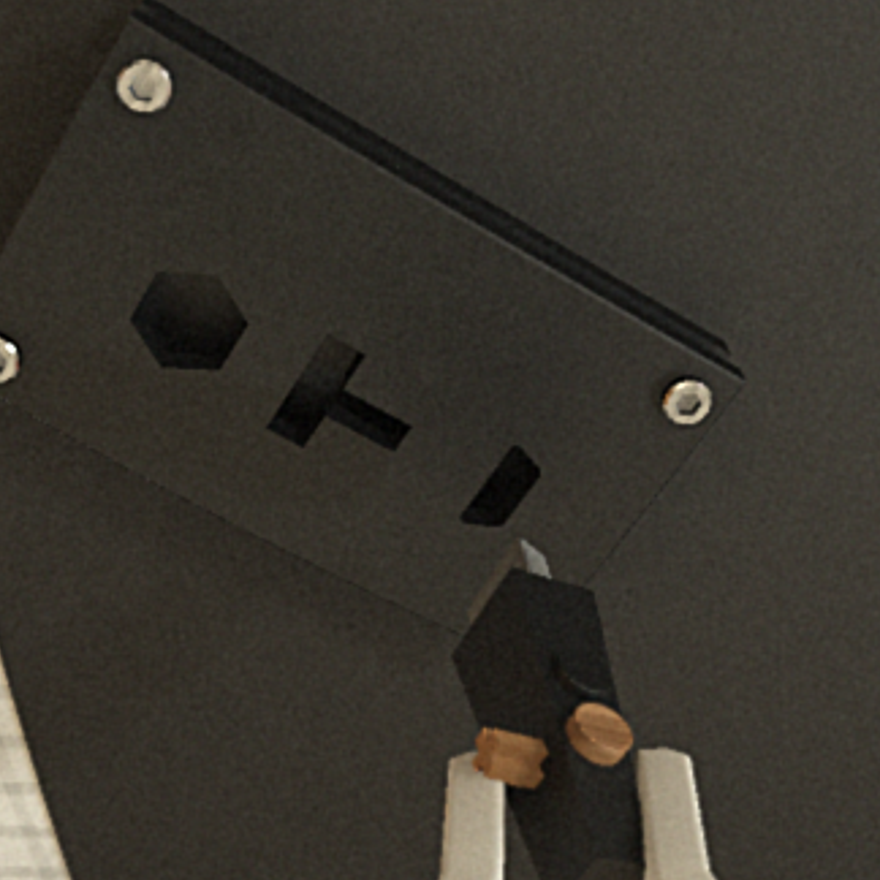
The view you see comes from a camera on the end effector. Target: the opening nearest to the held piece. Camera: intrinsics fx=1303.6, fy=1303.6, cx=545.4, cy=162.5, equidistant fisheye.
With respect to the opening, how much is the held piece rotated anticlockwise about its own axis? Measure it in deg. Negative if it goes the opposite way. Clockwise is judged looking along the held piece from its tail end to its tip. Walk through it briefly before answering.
Across its tip, its midline runs from (491, 573) to (525, 583)
Matched to the opening, that would run from (492, 572) to (524, 585)
So it's rolled about 5° anticlockwise
Answer: 5
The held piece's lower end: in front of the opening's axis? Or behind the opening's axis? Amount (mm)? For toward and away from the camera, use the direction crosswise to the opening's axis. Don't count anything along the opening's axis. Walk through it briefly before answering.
Tip at (508, 578), opening at (503, 491)
Gap along the axis ≈ 15.1 mm
Pushed straight in, it lands at (498, 508)
Its miss has a component of 15.6 px away from the viewer
Scale that way ≈ 6.76 px/mm
Offset = 15.6 / 6.76 = 2.3 mm
Answer: Behind, 2.3 mm
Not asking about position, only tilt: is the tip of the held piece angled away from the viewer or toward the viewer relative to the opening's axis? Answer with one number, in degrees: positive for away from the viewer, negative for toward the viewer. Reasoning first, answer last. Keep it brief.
Tip at (508, 578)
30 mm back along its center line: (567, 772)
If it were straight, that would be at (535, 758)
The difference has a component of 20.4 px away from the viewer
At about 7.22 px/mm, that's 20.4 / 7.22 = 2.8 mm
Its tail end leans asin(2.8 / 30) = 5° that way, so its tip points toward the viewer
Answer: -5
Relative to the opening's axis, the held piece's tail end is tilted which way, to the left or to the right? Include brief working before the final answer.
Tip at (508, 578)
30 mm back along its center line: (567, 772)
If it were straight, that would be at (535, 758)
The difference has a component of 29.1 px to the right
At about 10.49 px/mm, that's 29.1 / 10.49 = 2.8 mm
Its tail end leans asin(2.8 / 30) = 5° that way, so its tip points to the left
Answer: Right
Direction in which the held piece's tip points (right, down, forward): [-0.21, -0.38, 0.90]
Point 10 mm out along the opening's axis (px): (510, 536)
